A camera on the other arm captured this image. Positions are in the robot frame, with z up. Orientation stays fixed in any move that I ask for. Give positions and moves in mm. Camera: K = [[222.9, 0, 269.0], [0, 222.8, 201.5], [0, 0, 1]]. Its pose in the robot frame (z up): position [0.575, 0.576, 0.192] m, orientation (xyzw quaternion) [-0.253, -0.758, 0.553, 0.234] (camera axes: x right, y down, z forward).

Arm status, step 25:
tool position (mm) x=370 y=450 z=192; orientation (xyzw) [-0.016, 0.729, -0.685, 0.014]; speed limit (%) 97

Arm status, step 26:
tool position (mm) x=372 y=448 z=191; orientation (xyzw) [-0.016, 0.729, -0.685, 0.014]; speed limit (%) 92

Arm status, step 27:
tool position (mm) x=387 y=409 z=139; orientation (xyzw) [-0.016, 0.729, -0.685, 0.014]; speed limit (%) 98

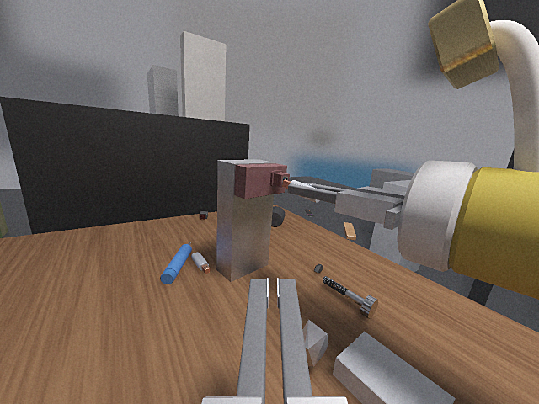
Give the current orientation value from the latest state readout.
[-0.016, 0.729, -0.685, 0.014]

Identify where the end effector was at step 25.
x=370 y=450 z=192
